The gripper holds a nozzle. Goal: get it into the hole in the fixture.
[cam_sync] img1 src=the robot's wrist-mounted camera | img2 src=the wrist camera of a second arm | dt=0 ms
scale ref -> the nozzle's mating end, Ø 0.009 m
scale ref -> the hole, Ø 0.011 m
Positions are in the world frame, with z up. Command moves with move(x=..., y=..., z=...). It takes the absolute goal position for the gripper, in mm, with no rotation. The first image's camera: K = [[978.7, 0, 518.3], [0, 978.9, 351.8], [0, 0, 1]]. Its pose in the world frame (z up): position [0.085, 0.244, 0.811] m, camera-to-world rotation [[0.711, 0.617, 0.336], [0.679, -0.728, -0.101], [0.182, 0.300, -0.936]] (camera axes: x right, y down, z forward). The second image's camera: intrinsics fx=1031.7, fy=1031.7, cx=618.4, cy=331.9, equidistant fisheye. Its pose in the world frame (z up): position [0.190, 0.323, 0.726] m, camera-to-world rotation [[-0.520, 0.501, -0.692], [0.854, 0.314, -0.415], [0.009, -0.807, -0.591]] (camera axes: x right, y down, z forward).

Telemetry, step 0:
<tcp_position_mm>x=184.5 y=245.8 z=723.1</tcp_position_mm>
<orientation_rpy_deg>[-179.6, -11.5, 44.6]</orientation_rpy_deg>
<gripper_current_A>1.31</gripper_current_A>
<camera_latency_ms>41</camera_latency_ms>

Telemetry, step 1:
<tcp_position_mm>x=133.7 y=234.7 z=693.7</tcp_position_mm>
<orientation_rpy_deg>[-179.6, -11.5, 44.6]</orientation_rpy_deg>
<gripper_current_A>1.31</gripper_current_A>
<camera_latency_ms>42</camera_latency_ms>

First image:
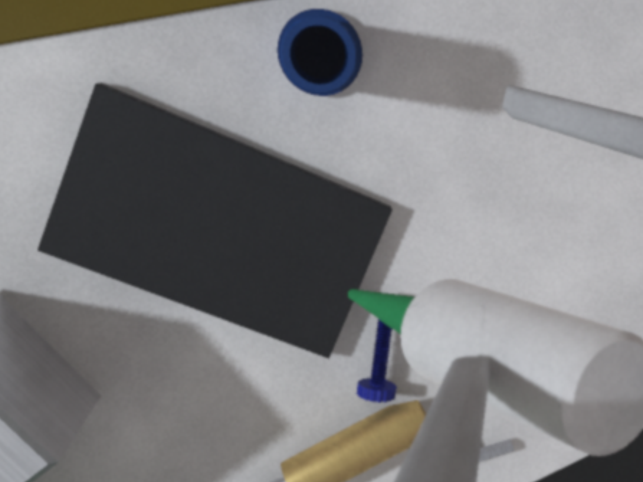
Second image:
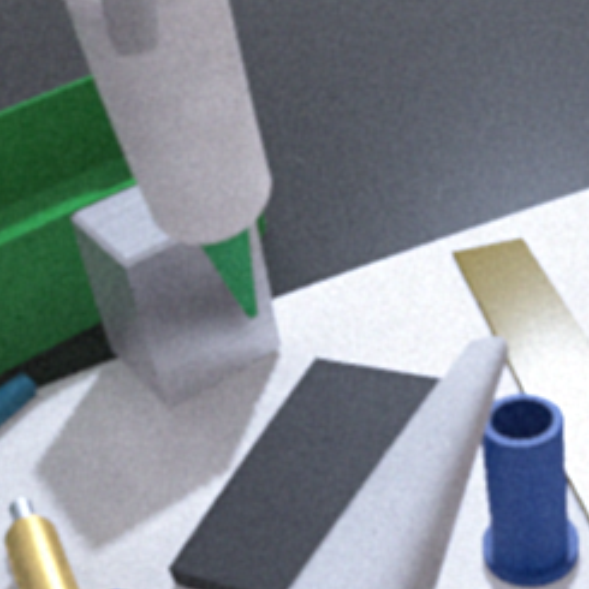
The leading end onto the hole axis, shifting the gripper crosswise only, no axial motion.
move(x=103.6, y=261.1, z=693.7)
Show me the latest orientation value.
[-179.6, -11.5, 44.6]
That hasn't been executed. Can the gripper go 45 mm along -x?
move(x=88.7, y=234.7, z=693.7)
